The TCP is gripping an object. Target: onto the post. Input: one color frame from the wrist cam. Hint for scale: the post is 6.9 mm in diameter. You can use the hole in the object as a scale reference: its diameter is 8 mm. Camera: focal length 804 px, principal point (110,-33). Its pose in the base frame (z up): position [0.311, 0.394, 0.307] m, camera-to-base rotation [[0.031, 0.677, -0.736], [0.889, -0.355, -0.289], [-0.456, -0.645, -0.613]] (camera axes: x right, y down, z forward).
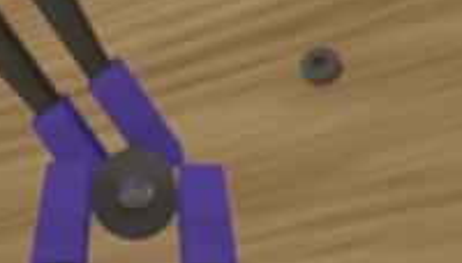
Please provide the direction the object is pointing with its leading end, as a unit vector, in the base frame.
[-0.71, -0.27, -0.65]
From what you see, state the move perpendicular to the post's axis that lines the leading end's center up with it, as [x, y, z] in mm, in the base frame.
[2.3, -1.4, -2.2]
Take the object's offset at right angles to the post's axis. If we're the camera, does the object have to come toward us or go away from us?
away from us
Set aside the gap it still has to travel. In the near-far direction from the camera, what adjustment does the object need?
Move it farther from the camera.
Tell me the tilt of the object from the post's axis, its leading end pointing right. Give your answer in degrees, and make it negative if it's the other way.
0
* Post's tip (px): (134,204)
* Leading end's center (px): (134,190)
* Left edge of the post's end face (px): (118,203)
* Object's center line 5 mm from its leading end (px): (134,195)
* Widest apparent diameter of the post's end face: 32 px
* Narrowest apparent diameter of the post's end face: 31 px
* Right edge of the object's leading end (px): (177,193)
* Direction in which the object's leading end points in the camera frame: [0.04, 0.03, 1.00]
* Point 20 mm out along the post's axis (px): (132,237)
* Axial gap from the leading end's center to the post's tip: 0.6 mm
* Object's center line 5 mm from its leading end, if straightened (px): (134,197)
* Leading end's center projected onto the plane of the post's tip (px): (134,189)
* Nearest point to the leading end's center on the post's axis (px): (133,205)
